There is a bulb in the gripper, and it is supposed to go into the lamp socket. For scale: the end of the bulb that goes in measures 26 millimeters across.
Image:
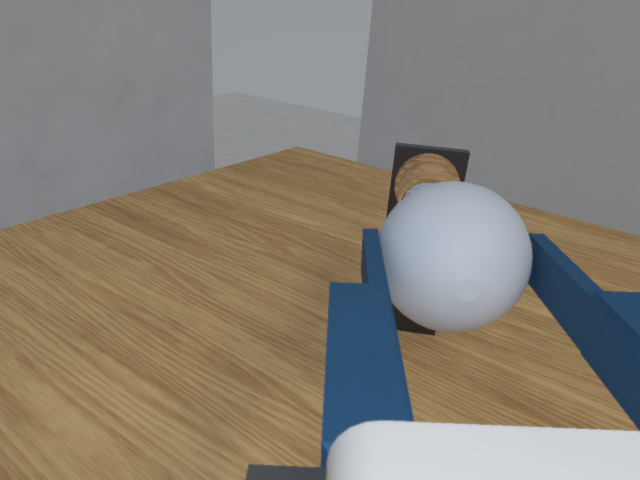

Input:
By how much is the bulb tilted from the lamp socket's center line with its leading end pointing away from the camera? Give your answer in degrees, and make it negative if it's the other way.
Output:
2
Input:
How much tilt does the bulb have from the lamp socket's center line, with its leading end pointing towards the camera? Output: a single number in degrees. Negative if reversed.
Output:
-2
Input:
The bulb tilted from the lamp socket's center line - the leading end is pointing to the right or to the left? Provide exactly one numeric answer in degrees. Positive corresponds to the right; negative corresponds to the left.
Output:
-7
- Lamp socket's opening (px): [428, 205]
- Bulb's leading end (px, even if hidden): [426, 208]
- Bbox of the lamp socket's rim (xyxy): [400, 179, 457, 231]
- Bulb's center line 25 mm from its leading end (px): [435, 226]
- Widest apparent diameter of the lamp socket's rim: 57 px
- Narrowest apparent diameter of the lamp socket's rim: 52 px
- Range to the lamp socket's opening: 26.1 cm
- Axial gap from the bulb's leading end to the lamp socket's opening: 12 mm
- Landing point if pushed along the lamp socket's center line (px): [426, 199]
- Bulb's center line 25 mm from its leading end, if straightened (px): [428, 229]
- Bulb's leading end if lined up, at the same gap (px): [429, 214]
